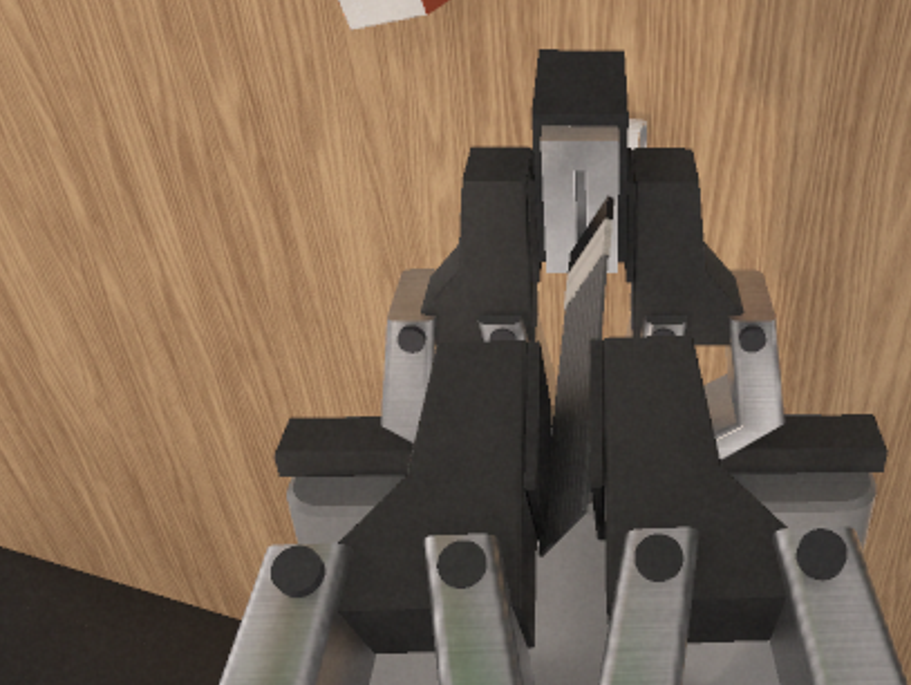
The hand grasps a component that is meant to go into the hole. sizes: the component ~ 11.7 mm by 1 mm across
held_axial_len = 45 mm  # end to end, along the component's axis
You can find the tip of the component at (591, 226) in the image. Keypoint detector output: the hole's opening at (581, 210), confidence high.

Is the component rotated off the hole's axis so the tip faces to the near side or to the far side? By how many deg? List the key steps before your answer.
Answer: Tip at (591, 226)
30 mm back along its center line: (573, 415)
If it were straight, that would be at (590, 368)
The difference has a component of 53.4 px to the far side
At about 7.05 px/mm, that's 53.4 / 7.05 = 7.6 mm
Its rear end leans asin(7.6 / 30) = 15° that way, so its tip points to the near side
Final answer: Near side, 15°

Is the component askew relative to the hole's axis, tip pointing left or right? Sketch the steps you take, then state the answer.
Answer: Tip at (591, 226)
30 mm back along its center line: (573, 415)
If it were straight, that would be at (590, 368)
The difference has a component of 17.2 px left
At about 9.12 px/mm, that's 17.2 / 9.12 = 1.9 mm
Its rear end leans asin(1.9 / 30) = 4° that way, so its tip points right
Final answer: Right

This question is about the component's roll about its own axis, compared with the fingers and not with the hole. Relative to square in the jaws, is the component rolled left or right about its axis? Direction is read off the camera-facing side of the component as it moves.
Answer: Right

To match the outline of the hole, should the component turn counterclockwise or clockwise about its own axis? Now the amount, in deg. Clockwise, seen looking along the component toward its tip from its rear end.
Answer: Counterclockwise, 26°

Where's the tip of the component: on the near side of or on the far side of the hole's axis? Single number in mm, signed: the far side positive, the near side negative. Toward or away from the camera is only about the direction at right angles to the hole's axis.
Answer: -7.1

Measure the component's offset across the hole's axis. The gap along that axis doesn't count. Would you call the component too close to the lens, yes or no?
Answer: Yes
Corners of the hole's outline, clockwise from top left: (575, 172), (585, 172), (586, 246), (576, 246)
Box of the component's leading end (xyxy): [569, 195, 614, 255]
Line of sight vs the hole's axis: 29°
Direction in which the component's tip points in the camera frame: [0.04, -0.82, 0.57]
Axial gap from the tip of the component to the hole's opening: 17.1 mm
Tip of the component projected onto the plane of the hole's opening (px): (591, 166)
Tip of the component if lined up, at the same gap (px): (579, 273)
